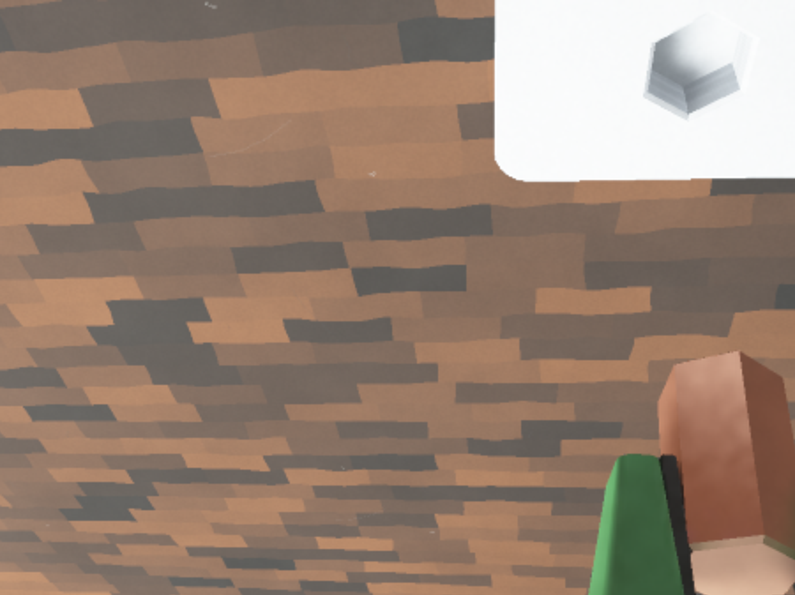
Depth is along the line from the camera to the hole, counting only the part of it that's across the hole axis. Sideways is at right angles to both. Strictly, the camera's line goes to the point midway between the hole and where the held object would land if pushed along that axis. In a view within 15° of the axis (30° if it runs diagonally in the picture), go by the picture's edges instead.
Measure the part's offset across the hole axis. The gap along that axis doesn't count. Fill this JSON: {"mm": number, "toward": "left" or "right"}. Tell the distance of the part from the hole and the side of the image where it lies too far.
{"mm": 7, "toward": "left"}
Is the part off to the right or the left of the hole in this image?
The left
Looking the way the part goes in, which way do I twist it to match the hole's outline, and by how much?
Counterclockwise, 6°
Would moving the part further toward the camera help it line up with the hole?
Yes
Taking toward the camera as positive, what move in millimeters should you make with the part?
16 mm
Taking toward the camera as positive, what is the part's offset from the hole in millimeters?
-16 mm
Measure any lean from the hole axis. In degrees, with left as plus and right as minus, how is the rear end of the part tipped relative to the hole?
+3°
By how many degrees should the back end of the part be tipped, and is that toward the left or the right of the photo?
3°, toward the right.
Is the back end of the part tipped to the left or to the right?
left
